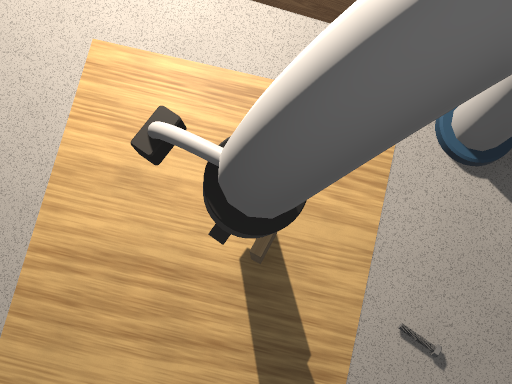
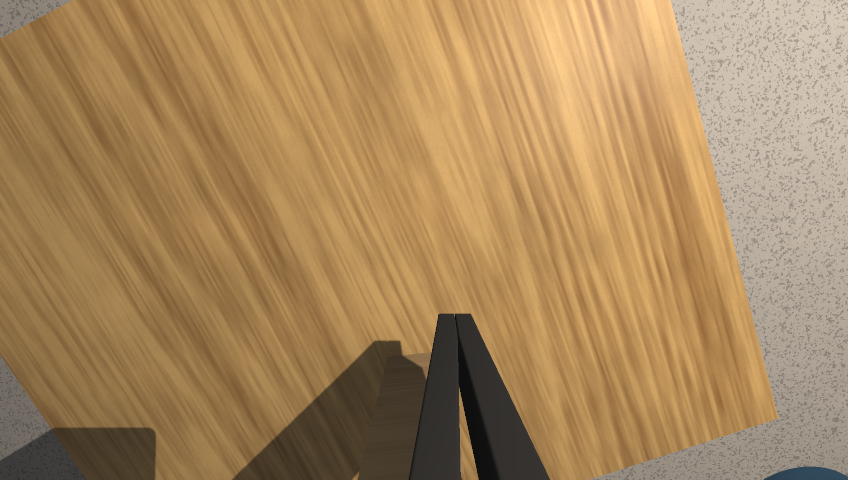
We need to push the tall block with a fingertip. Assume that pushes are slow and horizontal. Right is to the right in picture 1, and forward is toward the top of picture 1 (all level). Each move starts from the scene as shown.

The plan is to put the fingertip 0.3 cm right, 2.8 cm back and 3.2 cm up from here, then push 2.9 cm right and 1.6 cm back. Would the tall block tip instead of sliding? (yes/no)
yes

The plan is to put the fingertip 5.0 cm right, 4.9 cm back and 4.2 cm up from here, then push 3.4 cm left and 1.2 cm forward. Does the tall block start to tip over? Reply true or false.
true
